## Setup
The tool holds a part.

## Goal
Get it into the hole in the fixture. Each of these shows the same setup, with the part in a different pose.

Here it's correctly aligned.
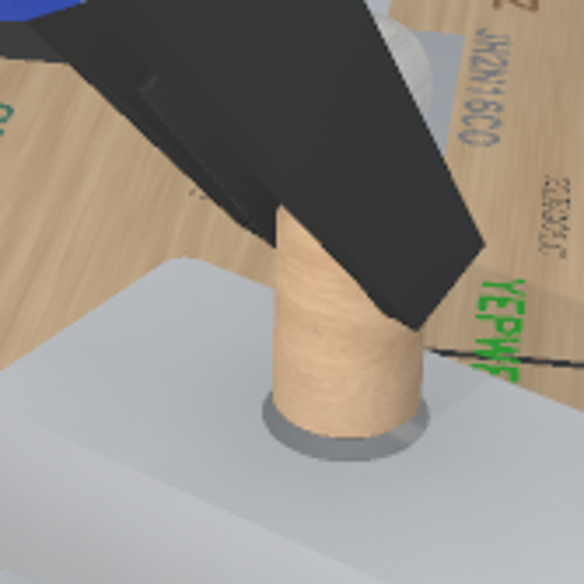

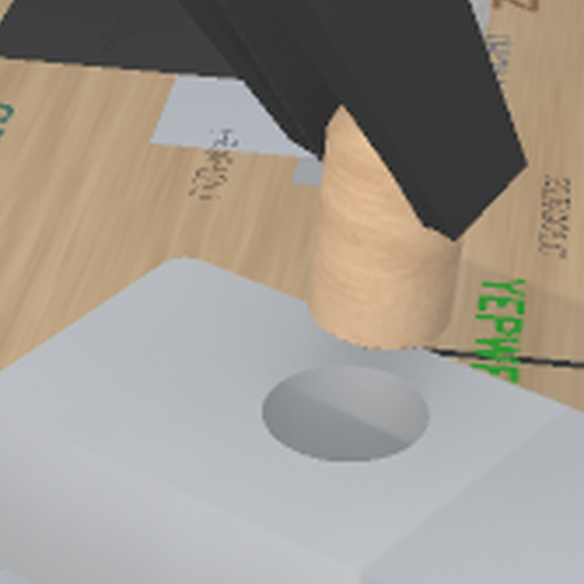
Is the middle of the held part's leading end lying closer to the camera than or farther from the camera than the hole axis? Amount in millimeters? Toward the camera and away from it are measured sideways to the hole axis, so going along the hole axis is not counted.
14.0 mm farther

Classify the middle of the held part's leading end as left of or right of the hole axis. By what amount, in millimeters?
3.9 mm right

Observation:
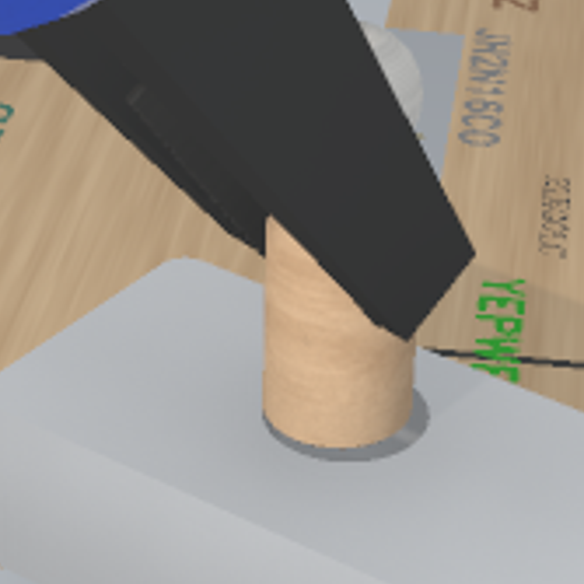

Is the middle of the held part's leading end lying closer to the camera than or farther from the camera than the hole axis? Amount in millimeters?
1.5 mm closer

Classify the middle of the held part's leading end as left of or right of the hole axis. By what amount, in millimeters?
1.2 mm left

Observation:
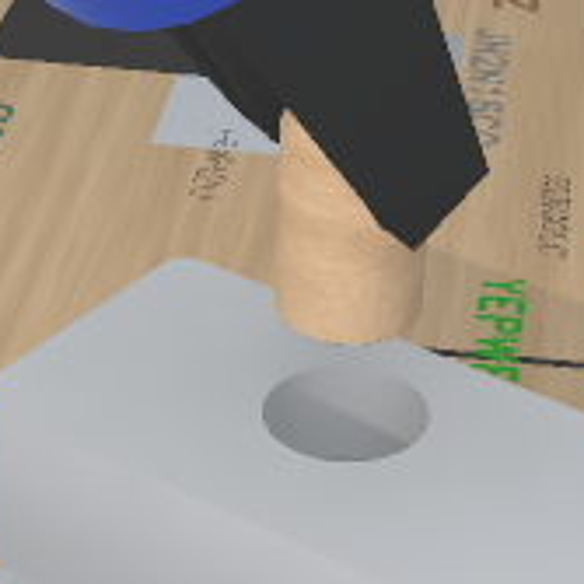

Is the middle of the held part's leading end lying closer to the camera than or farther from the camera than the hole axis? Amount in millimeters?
9.2 mm farther
